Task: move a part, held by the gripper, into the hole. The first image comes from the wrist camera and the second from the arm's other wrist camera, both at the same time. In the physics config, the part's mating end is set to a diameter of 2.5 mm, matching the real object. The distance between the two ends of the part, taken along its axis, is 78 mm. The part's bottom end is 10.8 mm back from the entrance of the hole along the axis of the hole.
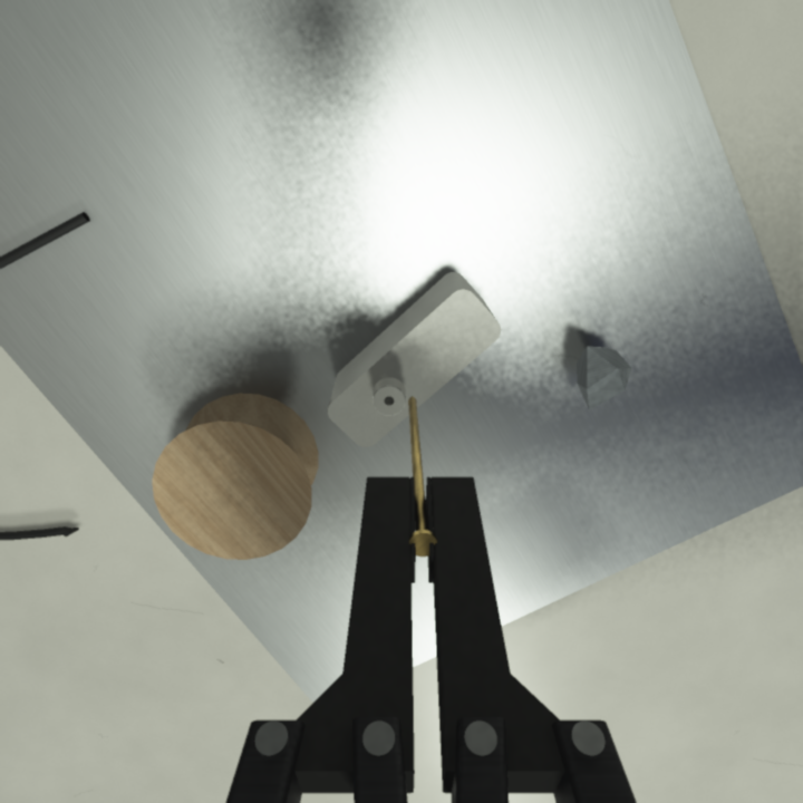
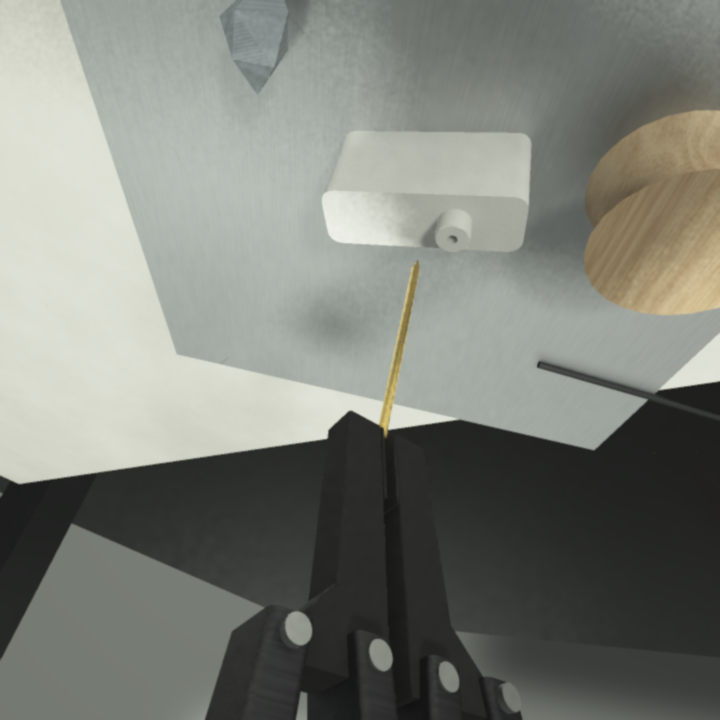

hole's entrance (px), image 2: (452, 239)
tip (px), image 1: (411, 396)

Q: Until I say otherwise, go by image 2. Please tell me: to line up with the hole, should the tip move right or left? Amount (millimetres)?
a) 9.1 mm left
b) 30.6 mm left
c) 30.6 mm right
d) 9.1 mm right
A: d

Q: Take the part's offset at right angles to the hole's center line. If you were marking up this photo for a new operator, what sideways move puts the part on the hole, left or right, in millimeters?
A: Right, 9.1 mm
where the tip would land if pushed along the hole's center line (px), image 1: (411, 384)
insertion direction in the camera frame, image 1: [-0.01, -0.37, 0.93]
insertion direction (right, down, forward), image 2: [0.20, -0.80, 0.56]
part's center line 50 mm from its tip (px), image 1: (417, 474)
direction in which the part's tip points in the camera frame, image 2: [0.20, -0.80, 0.56]
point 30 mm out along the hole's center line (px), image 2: (440, 312)
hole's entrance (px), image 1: (389, 401)

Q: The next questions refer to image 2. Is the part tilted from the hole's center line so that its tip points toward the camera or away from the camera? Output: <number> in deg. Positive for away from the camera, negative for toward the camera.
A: 0

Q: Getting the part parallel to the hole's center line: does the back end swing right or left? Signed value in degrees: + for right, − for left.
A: 0
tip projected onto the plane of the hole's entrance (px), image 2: (422, 236)

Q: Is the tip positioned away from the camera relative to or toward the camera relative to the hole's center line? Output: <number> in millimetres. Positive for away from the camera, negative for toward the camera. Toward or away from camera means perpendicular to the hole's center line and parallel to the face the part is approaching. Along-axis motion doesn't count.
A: 0.6
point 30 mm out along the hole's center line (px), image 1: (388, 440)
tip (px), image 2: (417, 260)
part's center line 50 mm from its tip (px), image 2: (388, 401)

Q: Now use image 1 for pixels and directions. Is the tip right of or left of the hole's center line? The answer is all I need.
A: right

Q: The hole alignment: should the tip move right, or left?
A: left

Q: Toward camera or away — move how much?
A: 5.6 mm away from the camera.
